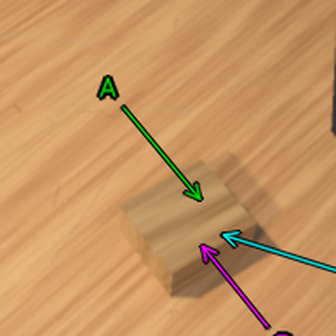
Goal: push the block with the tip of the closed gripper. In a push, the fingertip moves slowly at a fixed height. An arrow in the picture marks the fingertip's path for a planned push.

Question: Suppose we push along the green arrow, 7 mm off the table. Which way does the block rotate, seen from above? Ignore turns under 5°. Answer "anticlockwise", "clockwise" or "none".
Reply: clockwise
